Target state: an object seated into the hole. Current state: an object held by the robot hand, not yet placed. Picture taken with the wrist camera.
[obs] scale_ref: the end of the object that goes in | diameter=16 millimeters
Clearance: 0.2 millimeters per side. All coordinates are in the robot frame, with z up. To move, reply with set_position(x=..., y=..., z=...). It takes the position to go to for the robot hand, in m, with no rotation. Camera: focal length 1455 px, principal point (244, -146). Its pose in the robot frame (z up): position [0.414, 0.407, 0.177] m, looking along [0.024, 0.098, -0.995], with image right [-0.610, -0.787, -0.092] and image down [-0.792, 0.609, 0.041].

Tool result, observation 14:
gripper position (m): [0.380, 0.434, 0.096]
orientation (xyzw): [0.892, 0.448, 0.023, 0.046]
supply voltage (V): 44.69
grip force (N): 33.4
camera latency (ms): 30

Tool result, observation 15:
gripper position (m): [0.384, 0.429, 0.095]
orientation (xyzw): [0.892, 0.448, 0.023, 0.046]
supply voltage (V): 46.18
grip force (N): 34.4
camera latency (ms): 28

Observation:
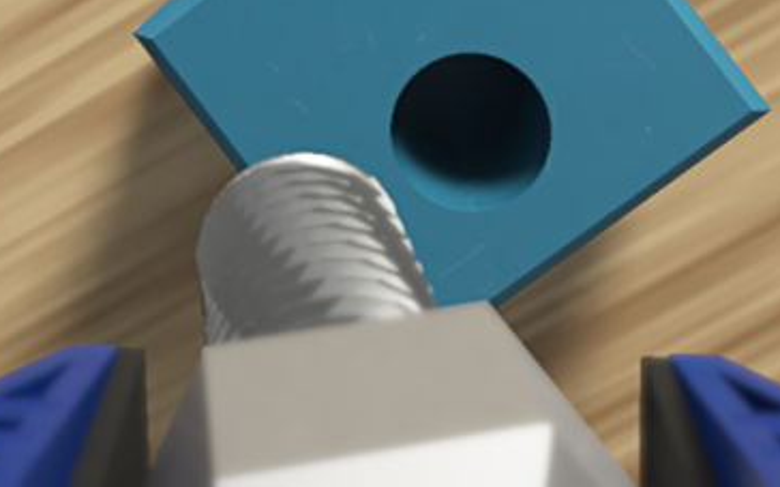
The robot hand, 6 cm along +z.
set_position(x=0.384, y=0.429, z=0.155)
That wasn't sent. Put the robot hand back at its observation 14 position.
set_position(x=0.380, y=0.434, z=0.096)
